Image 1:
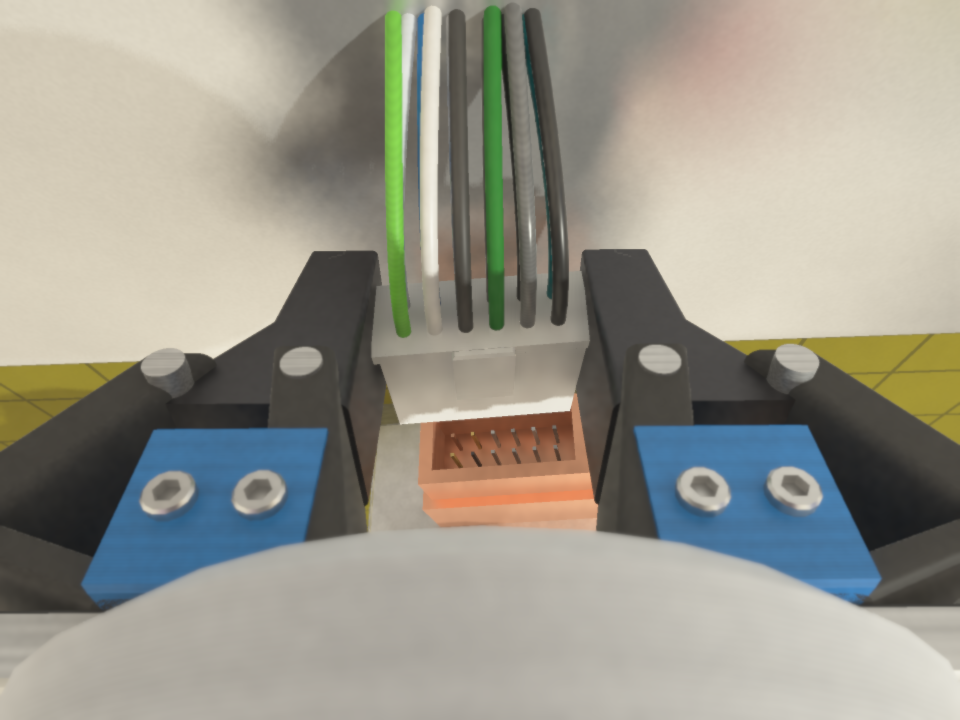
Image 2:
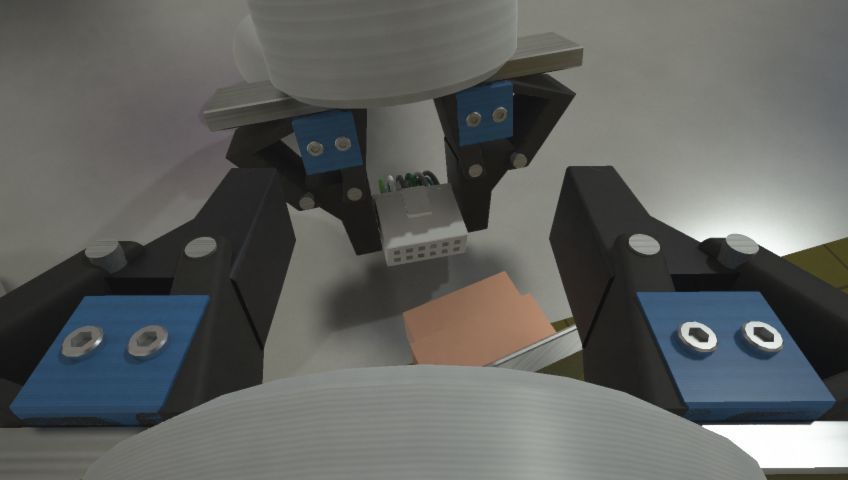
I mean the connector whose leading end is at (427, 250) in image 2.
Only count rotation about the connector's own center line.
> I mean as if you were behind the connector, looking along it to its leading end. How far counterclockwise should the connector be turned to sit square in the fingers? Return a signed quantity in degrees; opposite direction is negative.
-4

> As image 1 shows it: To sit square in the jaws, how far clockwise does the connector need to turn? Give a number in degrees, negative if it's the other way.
4

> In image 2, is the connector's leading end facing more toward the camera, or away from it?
toward

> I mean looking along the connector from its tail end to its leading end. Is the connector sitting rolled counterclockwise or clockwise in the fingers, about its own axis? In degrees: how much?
4 degrees counterclockwise

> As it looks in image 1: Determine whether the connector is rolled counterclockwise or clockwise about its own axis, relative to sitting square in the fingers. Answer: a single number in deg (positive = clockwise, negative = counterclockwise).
-4
